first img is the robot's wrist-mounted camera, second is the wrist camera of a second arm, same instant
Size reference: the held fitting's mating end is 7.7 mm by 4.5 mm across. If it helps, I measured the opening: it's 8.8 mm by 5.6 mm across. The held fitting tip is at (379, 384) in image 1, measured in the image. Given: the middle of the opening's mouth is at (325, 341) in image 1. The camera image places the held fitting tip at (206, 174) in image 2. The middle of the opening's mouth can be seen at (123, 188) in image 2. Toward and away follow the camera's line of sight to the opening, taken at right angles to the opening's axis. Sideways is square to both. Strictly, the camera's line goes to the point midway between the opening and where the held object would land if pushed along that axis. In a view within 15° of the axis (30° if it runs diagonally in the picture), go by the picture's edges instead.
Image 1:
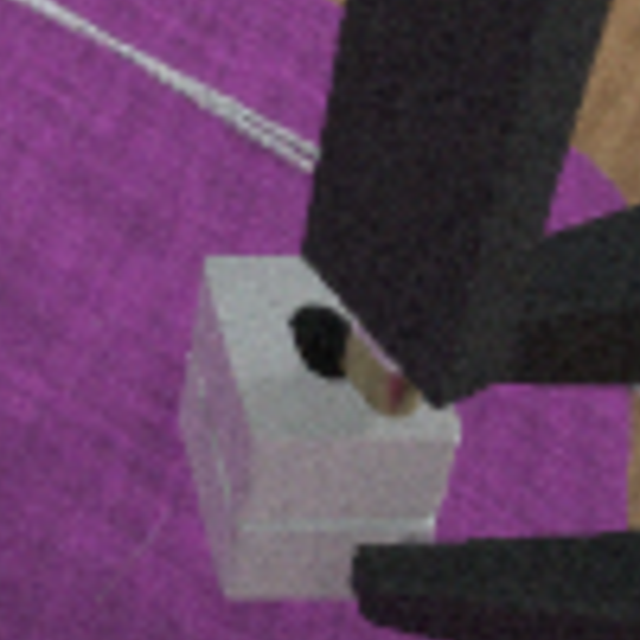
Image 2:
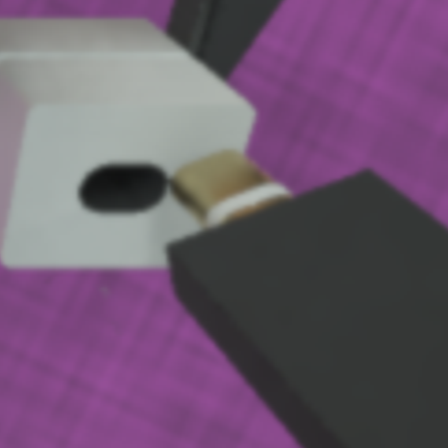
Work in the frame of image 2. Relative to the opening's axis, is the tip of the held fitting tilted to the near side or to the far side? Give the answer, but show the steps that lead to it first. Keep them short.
If it were straight, the held fitting would be seen about 41° from end-on
It's seen about 46° from end-on
Its tail end leans 46 - 41 = 5° to the far side, so its tip points to the near side
Answer: near side
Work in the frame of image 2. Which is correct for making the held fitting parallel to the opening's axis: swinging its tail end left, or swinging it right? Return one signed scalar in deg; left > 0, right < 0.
2
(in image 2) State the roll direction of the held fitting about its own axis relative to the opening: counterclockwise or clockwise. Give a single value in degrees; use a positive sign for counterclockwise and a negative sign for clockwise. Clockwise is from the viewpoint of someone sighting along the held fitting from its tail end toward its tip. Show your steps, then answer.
Across its tip, its midline runs from (168, 188) to (245, 159)
Matched to the opening, that would run from (169, 176) to (243, 172)
So it's rolled about 23° counterclockwise
Answer: 23
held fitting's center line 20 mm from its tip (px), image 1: (414, 235)
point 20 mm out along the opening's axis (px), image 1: (360, 180)
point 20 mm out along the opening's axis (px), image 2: (226, 313)
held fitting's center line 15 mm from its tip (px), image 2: (308, 271)
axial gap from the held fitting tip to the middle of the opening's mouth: 1.9 mm
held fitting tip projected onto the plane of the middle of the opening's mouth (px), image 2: (197, 164)
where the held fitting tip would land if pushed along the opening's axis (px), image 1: (376, 399)
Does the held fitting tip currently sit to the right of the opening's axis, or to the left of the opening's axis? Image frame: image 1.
right
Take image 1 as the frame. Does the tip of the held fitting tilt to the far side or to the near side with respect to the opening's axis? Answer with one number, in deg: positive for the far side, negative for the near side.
6
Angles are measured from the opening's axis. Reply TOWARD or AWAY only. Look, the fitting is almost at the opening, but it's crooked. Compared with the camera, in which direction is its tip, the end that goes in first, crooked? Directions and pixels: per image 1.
AWAY
